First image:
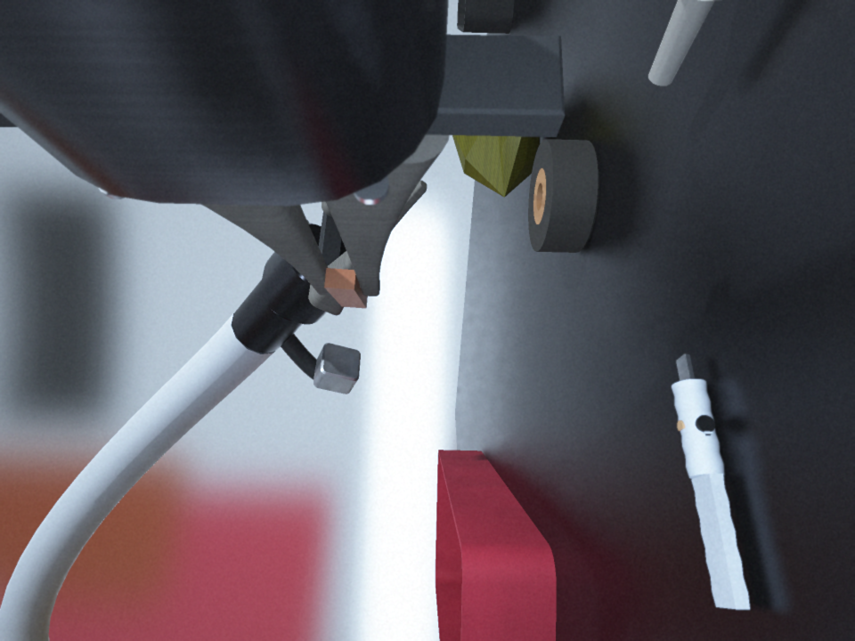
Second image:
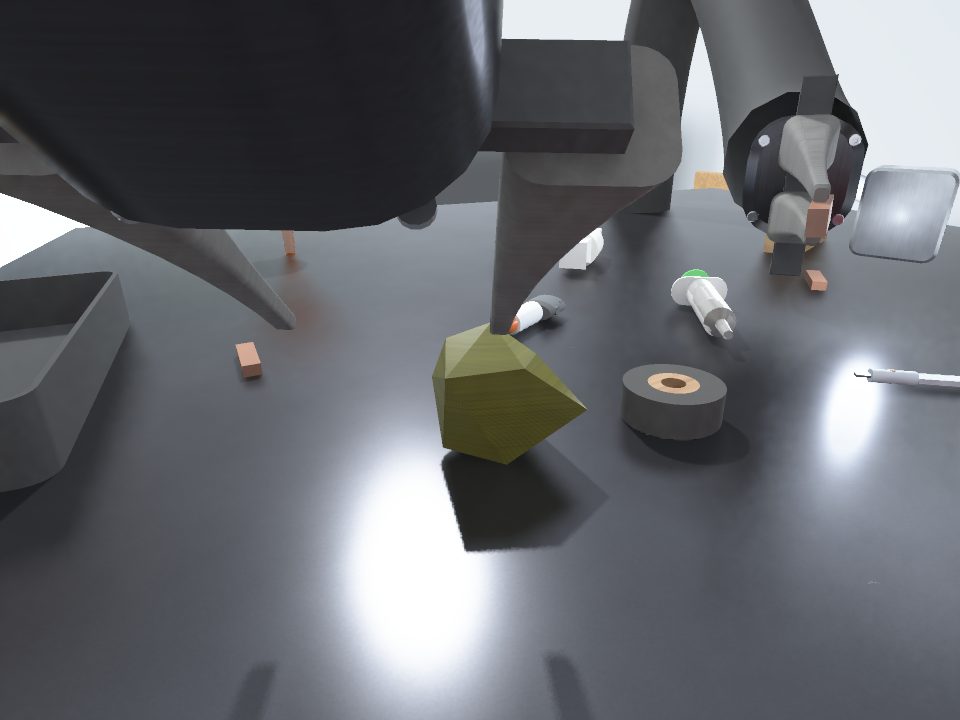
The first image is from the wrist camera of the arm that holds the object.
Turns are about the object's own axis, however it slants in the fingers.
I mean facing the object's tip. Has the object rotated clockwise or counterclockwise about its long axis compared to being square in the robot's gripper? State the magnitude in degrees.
Counterclockwise, 3.1°
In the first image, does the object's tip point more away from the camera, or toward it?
Away
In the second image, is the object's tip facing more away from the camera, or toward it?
Toward
